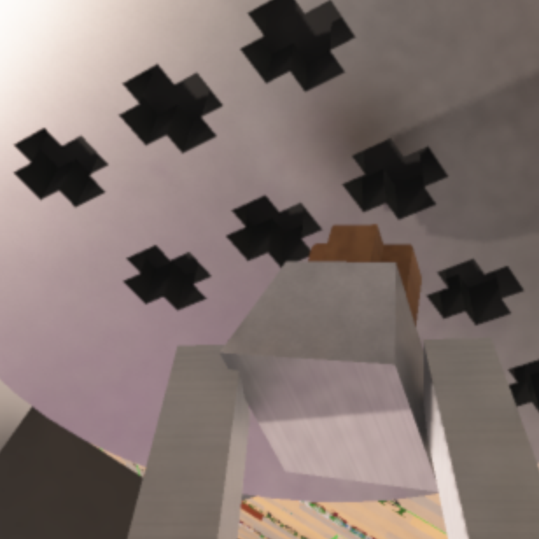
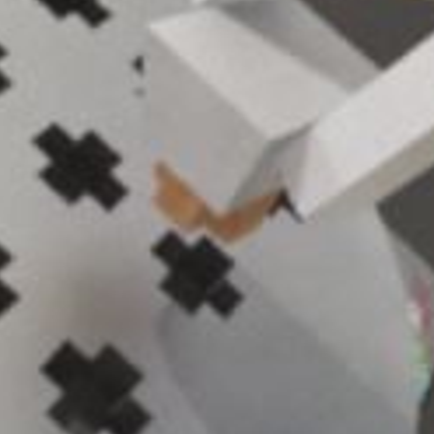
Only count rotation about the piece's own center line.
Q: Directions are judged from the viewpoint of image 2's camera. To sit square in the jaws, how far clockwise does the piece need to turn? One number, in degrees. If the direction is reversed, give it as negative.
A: 13.5
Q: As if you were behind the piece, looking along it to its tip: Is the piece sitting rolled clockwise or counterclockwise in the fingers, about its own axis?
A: Counterclockwise
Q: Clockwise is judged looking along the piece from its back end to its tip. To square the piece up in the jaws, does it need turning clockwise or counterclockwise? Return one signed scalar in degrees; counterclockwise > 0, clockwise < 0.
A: -13.5
